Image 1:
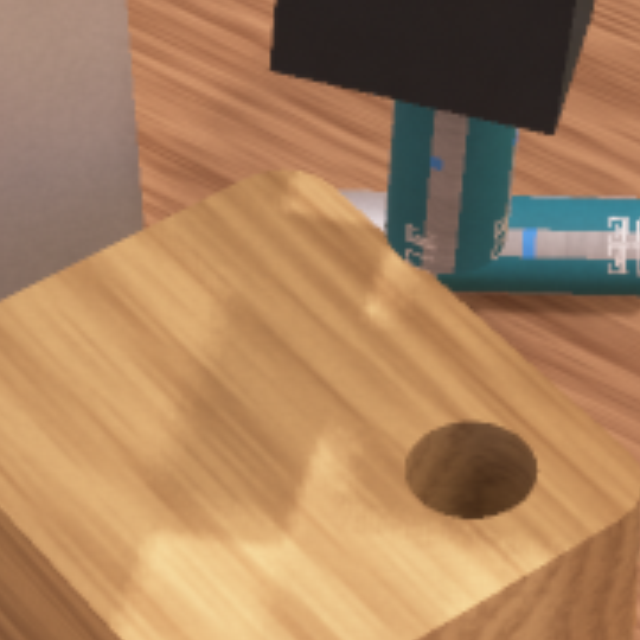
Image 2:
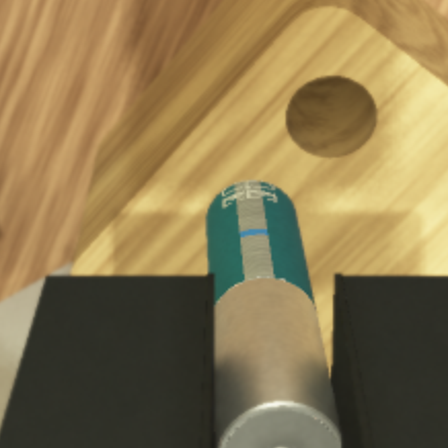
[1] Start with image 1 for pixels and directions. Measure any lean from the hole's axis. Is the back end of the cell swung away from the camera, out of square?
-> No
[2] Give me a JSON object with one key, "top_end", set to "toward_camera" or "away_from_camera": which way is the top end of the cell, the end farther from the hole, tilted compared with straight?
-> {"top_end": "toward_camera"}
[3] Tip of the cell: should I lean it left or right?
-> Right.
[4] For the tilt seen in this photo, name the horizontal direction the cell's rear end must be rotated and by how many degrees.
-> Left, 4°
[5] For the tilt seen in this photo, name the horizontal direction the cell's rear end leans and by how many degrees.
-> Right, 4°
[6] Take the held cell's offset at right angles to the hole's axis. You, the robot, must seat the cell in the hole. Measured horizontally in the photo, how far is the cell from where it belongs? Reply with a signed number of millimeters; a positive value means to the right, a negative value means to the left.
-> -2.3 mm
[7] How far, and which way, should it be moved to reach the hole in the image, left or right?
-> 2.3 mm right
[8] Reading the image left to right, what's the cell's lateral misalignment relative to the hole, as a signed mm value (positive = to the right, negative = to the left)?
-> -2.3 mm
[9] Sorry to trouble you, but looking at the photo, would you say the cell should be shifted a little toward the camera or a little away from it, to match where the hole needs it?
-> toward
